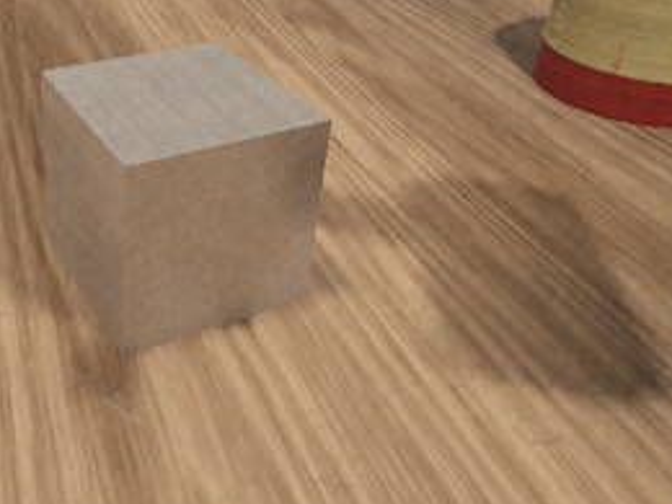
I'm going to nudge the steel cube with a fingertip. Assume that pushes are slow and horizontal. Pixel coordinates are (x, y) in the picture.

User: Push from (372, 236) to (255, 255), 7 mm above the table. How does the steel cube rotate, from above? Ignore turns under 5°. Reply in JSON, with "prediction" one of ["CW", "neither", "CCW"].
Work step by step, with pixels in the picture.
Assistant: In the picture, it goes mostly left.
The center of mass is at (173, 185). Projected to the push's height, it's at (170, 241).
The push's line passes below the center of mass.
Pushing left, below the center of mass, turns it clockwise.
Answer: {"prediction": "CW"}
